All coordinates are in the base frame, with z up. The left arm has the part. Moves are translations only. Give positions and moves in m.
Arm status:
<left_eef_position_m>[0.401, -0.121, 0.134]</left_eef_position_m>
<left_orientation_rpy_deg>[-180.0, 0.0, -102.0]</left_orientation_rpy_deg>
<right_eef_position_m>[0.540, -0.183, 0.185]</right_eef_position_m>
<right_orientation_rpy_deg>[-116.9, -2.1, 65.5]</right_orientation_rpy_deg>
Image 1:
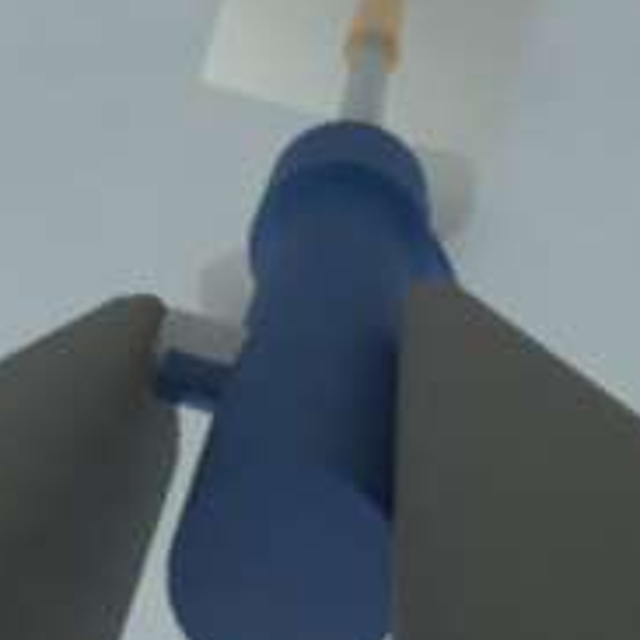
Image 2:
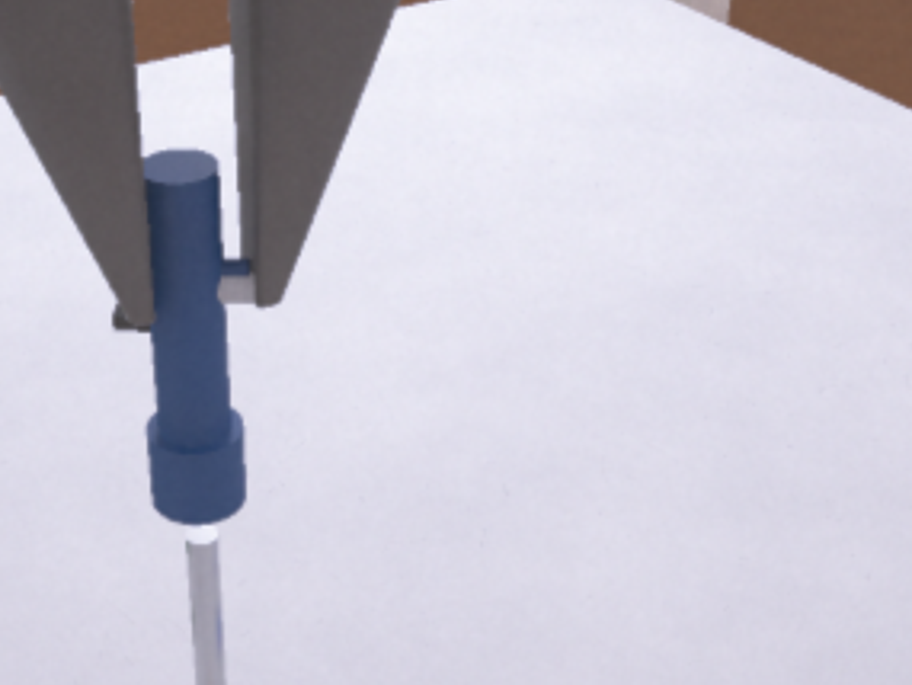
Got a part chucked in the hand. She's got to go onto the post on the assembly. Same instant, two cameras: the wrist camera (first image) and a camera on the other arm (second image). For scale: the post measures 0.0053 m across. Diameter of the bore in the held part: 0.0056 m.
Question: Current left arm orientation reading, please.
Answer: [-180.0, 0.0, -102.0]
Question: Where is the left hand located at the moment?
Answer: [0.401, -0.121, 0.134]
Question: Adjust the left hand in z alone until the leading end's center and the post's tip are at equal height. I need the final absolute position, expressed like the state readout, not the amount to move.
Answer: [0.401, -0.121, 0.127]
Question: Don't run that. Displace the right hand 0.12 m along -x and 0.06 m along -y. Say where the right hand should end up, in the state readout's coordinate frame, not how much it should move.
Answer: [0.420, -0.243, 0.185]
